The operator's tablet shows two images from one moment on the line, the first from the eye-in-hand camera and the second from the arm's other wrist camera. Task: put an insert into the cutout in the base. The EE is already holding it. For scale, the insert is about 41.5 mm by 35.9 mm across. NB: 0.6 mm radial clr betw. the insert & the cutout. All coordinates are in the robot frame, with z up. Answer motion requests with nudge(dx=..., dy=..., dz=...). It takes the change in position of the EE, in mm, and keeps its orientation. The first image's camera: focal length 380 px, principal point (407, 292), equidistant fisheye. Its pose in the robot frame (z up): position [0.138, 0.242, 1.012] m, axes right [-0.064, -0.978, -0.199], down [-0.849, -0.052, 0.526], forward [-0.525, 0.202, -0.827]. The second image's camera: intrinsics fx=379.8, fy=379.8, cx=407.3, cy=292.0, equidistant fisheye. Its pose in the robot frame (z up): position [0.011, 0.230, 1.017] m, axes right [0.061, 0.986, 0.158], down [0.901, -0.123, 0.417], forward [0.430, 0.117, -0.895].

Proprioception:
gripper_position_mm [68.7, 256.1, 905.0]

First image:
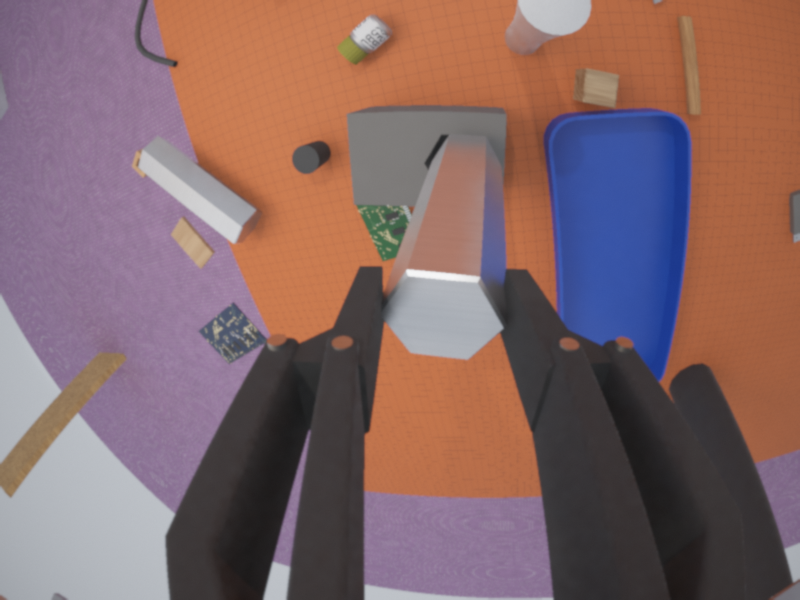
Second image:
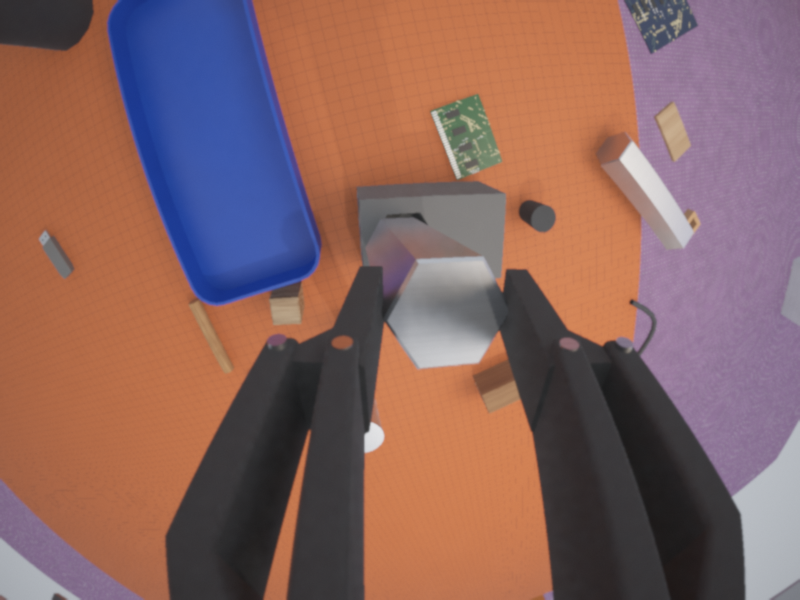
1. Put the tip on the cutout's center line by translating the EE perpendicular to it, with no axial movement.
nudge(dx=-1.8, dy=5.0, dz=0.0)
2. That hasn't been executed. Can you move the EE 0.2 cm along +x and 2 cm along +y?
nudge(dx=2.0, dy=20.0, dz=0.0)
